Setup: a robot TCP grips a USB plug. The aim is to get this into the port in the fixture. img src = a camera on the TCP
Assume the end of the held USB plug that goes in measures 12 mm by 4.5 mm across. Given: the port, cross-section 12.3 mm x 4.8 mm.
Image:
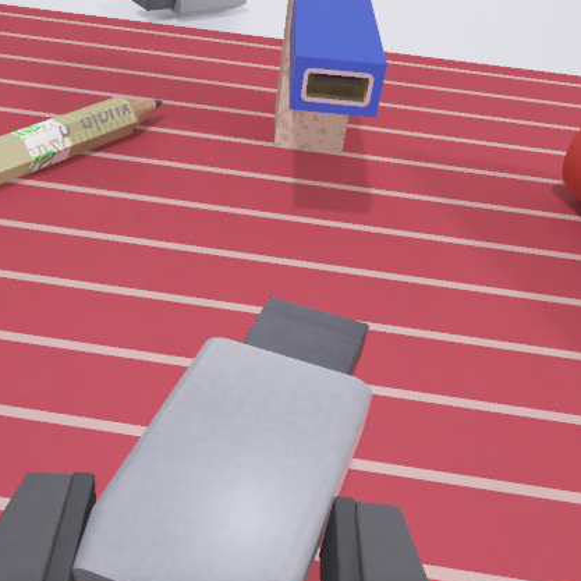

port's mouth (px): [337, 87]
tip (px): [316, 324]
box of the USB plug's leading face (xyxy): [265, 295, 370, 354]
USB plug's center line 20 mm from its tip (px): [259, 434]
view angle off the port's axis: 21 degrees
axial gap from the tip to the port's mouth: 0.0867 m
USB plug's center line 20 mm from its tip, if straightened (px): [321, 447]

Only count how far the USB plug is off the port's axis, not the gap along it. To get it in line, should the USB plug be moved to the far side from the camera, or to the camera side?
To the far side from the camera, 6.0 mm.

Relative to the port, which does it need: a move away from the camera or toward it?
away

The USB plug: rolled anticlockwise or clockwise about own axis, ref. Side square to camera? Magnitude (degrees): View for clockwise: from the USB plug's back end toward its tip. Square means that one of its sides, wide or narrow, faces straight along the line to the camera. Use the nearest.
anticlockwise, 13 degrees

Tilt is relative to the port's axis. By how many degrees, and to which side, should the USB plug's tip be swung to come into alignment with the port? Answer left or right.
17 degrees, left

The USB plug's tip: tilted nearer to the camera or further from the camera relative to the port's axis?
further

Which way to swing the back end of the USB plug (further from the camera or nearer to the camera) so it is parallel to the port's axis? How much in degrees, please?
further, 5 degrees
